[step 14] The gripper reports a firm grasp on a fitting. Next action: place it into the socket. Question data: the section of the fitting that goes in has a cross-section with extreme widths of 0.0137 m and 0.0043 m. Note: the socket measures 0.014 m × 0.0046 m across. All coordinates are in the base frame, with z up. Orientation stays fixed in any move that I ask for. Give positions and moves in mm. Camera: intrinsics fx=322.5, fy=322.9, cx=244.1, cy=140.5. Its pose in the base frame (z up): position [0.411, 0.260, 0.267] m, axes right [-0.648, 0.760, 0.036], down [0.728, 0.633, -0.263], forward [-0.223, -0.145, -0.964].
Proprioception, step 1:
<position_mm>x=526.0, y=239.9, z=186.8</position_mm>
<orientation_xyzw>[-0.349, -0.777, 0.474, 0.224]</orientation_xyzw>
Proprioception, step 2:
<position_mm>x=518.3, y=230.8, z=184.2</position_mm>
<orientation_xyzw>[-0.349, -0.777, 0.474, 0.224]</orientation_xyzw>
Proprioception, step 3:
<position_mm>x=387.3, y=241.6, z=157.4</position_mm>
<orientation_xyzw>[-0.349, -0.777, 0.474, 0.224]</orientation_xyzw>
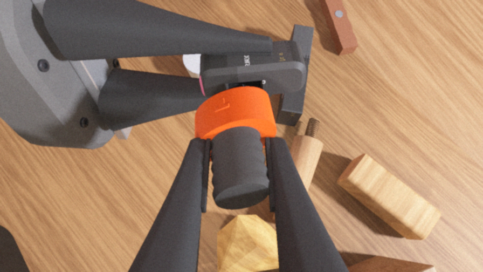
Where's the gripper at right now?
x=387.3, y=241.6, z=157.4
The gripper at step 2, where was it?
x=518.3, y=230.8, z=184.2
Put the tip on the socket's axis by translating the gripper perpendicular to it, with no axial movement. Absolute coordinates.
x=383.0, y=246.6, z=156.5
